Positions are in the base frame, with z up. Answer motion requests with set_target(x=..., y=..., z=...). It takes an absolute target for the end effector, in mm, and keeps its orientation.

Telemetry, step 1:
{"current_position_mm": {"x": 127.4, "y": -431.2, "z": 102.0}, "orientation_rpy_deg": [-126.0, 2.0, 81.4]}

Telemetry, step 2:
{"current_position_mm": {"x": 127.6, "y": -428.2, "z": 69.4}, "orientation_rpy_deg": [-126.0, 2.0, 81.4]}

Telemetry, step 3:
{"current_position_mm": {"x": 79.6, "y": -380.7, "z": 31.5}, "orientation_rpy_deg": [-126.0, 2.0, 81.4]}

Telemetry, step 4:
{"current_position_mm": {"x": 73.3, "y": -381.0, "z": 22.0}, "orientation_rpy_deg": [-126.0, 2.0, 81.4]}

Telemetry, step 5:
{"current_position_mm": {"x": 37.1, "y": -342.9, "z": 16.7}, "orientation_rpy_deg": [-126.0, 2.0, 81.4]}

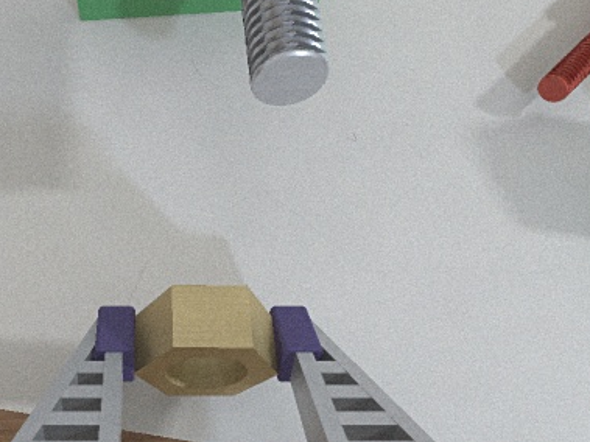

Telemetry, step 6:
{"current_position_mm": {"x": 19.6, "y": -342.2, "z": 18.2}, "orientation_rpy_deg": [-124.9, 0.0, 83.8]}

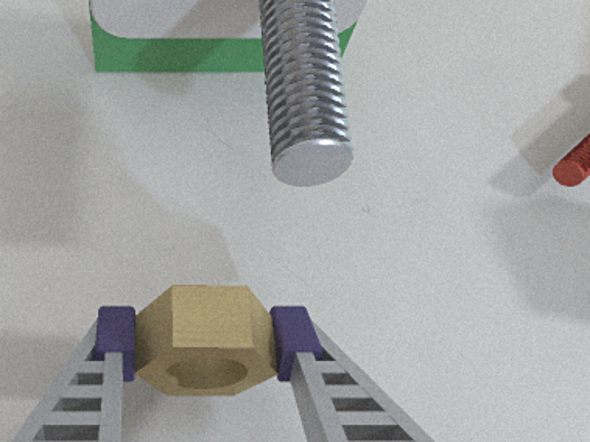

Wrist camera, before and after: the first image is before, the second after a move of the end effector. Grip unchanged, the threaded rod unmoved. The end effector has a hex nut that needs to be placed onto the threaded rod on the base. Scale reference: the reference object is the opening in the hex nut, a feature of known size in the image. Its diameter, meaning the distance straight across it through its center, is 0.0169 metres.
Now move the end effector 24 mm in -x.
set_target(x=-4.4, y=-342.2, z=18.2)
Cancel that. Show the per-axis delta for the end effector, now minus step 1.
{"x": -107.8, "y": 89.0, "z": -83.8}
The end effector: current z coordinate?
18.2
